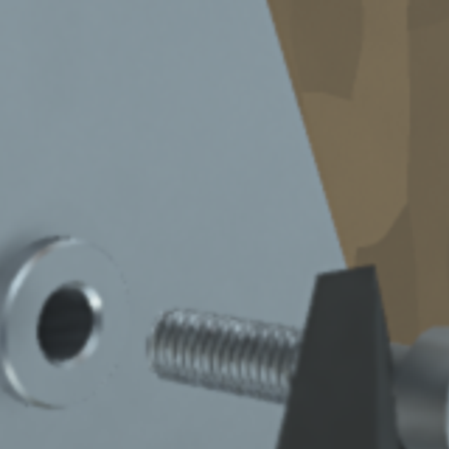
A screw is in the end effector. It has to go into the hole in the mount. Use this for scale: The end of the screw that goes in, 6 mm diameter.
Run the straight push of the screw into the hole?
Yes. It's lined up and straight, so guide it straight in.
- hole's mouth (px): (70, 324)
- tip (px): (169, 343)
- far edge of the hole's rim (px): (97, 329)
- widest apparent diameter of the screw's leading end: 73 px
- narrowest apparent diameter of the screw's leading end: 49 px
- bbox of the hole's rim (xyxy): [41, 287, 98, 362]
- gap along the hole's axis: 11.6 mm
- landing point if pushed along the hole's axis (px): (70, 324)
